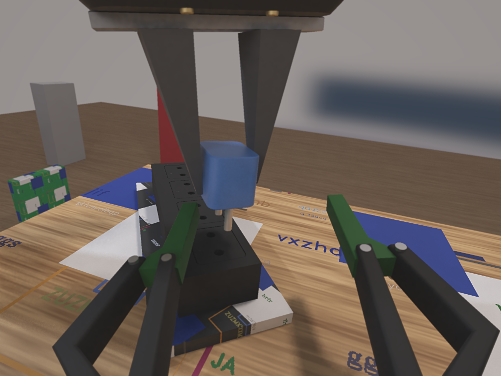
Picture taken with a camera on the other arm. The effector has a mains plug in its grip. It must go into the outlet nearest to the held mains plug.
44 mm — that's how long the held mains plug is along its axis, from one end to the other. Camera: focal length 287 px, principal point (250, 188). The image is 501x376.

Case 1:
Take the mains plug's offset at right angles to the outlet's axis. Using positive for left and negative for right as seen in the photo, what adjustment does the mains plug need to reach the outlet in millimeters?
+4.2 mm

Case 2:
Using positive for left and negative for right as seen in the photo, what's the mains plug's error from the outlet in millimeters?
-4.2 mm
